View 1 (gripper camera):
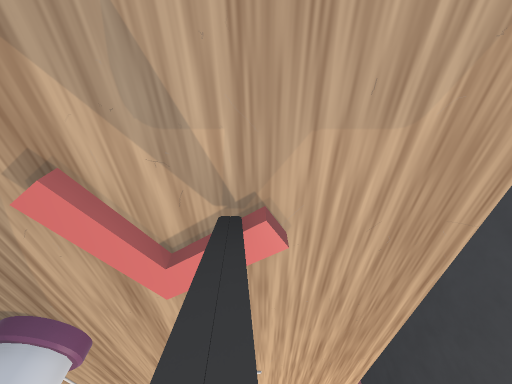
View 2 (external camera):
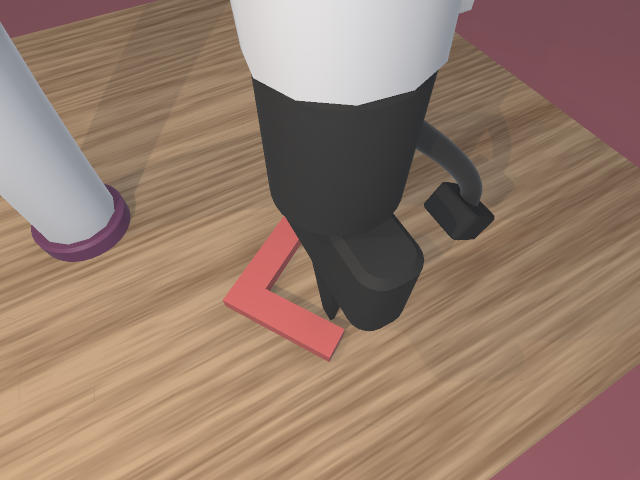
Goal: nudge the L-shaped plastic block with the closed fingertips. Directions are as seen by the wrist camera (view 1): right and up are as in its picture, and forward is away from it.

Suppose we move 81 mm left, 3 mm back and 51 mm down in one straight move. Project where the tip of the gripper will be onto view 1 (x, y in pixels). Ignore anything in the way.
(93, 304)

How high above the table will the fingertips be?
38 mm

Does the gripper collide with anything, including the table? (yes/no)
no
